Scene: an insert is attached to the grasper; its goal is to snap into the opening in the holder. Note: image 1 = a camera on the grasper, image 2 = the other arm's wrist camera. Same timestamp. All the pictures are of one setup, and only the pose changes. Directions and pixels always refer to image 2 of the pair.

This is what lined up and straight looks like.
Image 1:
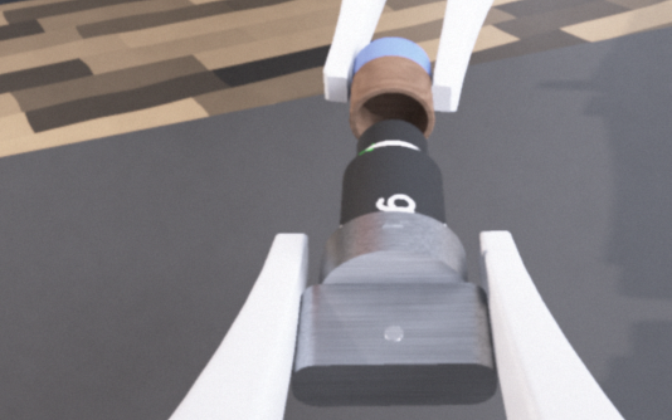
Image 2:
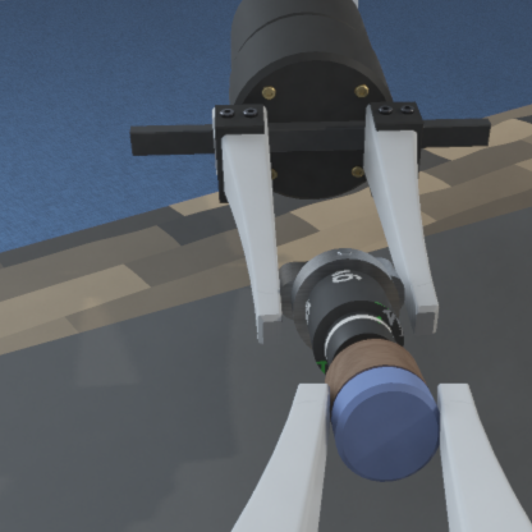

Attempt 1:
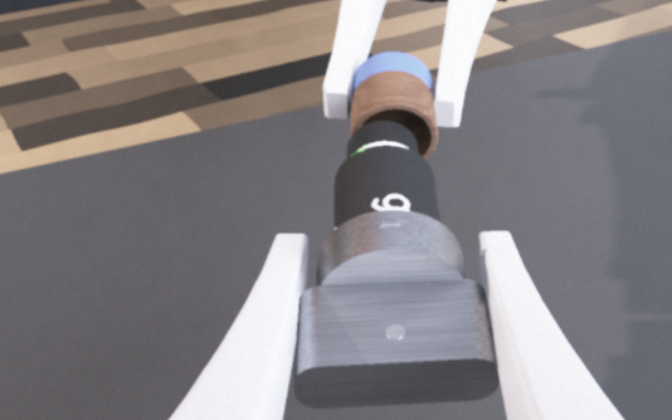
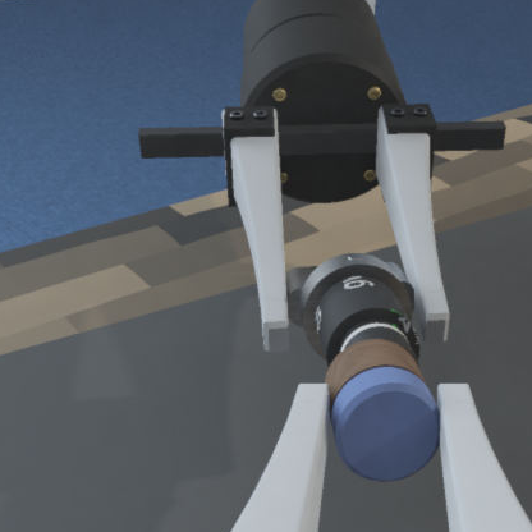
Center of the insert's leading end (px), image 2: (383, 375)

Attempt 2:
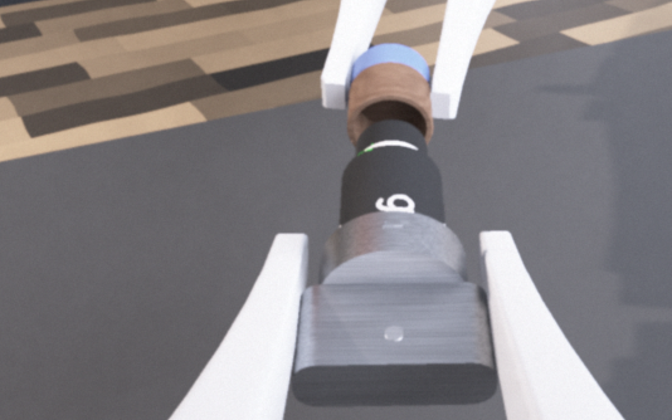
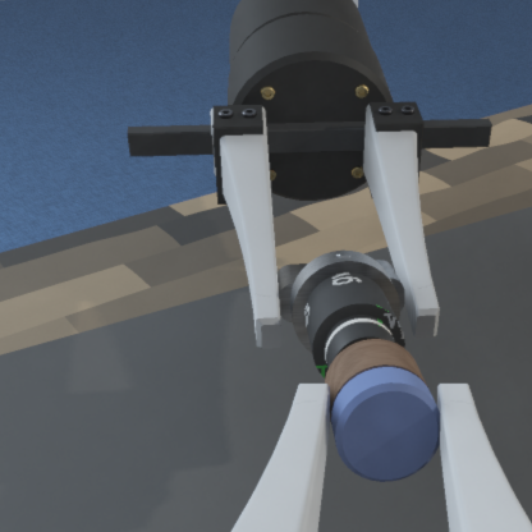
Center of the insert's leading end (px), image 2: (367, 369)

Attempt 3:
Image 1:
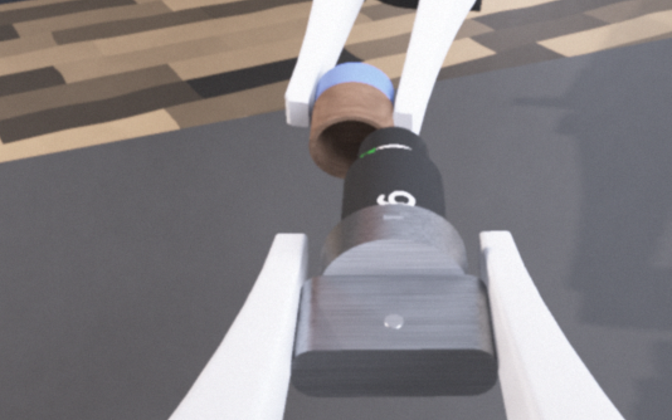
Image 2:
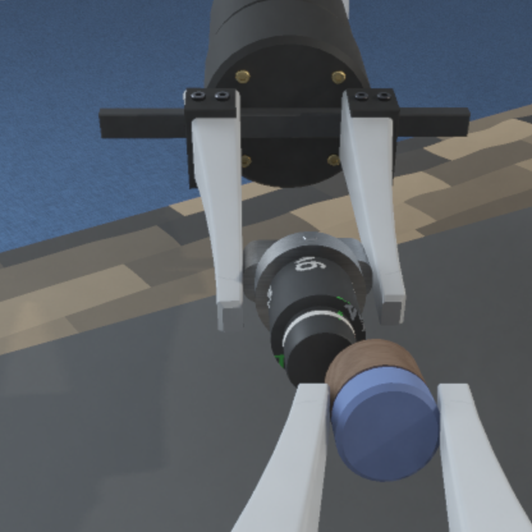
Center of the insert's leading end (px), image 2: (323, 365)
